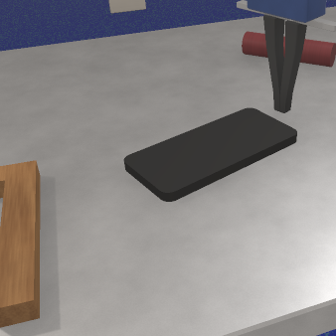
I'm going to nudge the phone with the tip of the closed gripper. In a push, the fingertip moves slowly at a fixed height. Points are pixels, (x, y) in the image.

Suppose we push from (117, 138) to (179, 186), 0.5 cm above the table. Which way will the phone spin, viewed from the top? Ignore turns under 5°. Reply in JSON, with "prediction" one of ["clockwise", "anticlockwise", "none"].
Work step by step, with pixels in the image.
In the image, it goes mostly right.
The center of mass is at (214, 149).
The push's line passes below the center of mass.
Pushing right, below the center of mass, turns it counterclockwise.
Answer: {"prediction": "anticlockwise"}
